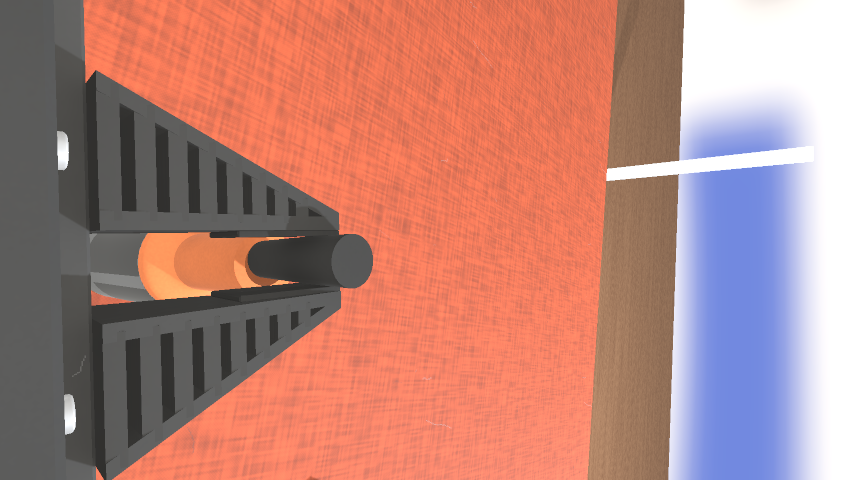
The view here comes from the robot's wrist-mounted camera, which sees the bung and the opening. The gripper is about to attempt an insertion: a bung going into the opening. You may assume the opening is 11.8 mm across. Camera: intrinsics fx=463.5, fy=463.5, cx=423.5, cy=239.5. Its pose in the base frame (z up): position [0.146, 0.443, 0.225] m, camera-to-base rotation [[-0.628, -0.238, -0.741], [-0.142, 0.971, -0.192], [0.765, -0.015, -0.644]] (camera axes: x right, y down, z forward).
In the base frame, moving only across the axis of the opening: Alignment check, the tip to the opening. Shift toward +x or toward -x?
-x
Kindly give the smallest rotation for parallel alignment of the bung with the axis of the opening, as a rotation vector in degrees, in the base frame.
[0, 0, 0]
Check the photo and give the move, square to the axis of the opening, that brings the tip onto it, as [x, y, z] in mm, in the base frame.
[-0.7, 1.0, 0.0]
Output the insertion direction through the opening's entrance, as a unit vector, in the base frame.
[0.00, 0.00, -1.00]
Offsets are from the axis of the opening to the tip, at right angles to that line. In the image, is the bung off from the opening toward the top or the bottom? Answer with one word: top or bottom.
top
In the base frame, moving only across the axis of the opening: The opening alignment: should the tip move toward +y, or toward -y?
+y
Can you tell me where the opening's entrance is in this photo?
(265,263)
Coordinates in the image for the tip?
(264,259)
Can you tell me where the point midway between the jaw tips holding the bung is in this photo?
(322,259)
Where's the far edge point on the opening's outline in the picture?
(285,264)
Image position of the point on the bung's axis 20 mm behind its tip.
(310,260)
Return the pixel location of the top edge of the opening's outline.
(266,241)
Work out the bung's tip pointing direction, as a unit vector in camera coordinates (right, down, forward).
[-0.77, 0.01, 0.64]
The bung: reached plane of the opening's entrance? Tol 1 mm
yes
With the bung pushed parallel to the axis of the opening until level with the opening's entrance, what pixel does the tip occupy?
(264,259)
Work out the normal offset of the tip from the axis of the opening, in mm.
1
